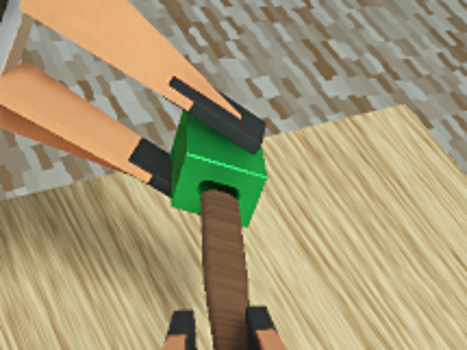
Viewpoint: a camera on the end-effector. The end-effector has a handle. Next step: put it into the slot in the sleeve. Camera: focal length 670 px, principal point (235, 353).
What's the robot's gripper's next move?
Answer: It's lined up and straight, so push it straight in.

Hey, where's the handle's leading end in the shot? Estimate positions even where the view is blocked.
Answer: (219, 195)

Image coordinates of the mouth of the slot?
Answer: (218, 192)

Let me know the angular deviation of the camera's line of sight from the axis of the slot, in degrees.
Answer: 27.0°

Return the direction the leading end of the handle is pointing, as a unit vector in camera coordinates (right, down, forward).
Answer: [-0.06, -0.65, 0.76]

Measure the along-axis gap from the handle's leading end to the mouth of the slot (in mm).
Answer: 1.8 mm

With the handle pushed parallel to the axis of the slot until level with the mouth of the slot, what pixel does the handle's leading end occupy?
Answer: (219, 193)

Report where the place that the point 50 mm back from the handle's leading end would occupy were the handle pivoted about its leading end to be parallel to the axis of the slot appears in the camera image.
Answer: (225, 279)

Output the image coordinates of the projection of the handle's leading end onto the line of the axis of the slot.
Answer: (218, 195)
